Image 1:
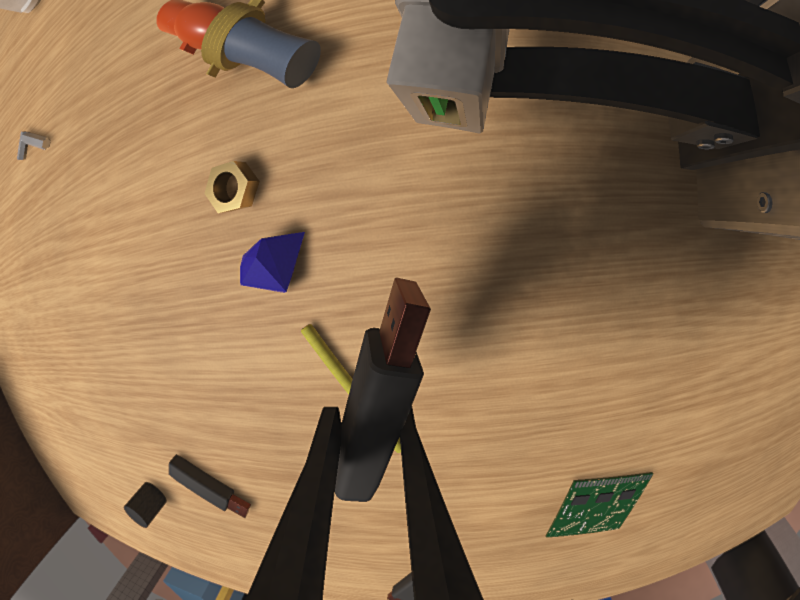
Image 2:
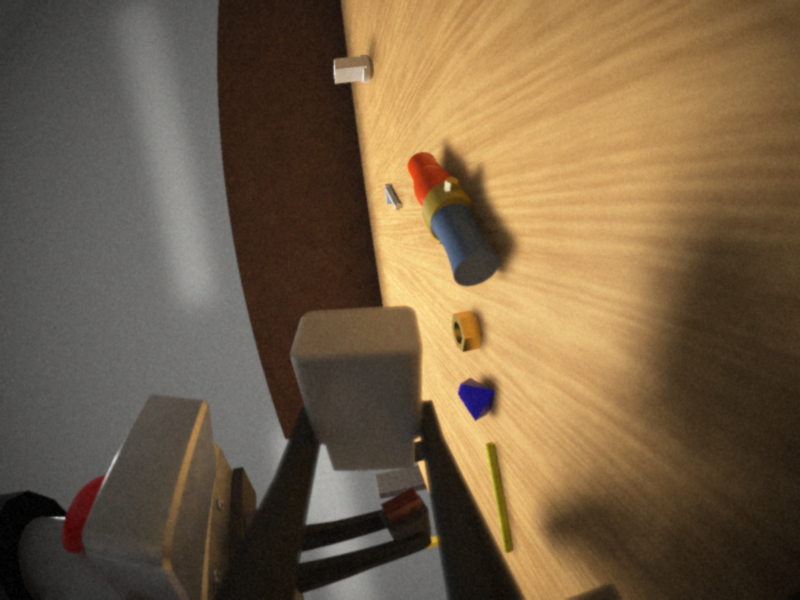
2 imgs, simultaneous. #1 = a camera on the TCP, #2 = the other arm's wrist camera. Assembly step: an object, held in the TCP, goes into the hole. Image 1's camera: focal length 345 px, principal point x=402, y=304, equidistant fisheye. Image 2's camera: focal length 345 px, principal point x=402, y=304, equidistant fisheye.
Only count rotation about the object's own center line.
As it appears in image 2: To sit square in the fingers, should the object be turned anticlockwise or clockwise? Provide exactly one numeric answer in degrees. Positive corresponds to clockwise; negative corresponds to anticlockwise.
6

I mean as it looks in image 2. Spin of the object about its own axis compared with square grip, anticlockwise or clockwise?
anticlockwise

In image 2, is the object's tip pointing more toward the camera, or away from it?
toward

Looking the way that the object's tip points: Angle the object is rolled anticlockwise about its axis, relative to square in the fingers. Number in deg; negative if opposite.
-6
